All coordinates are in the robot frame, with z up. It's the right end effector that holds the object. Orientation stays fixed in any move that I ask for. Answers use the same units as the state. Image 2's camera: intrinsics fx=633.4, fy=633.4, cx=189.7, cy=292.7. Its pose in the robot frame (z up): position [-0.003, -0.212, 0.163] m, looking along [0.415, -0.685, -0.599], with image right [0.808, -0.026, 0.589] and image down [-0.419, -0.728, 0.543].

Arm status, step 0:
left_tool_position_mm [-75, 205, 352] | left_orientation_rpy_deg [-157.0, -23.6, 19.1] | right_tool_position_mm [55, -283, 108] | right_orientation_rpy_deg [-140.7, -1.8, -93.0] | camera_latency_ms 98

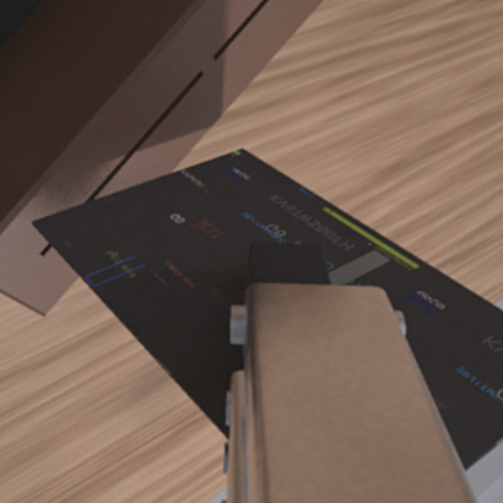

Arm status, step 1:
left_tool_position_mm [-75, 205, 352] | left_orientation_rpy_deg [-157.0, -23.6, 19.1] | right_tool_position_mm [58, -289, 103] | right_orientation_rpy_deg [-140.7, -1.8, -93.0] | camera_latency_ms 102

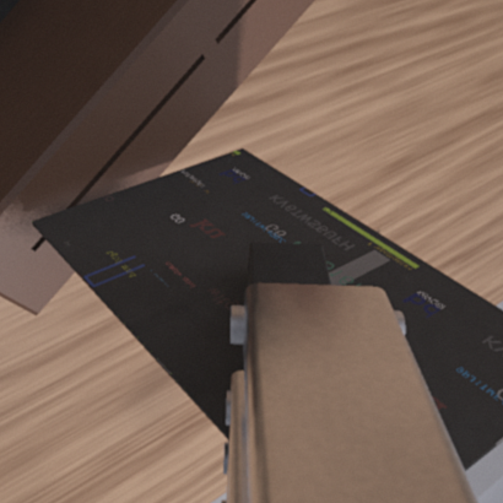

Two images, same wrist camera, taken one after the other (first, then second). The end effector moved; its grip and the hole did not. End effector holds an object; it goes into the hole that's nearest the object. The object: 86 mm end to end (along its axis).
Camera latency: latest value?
102 ms
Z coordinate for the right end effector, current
103 mm
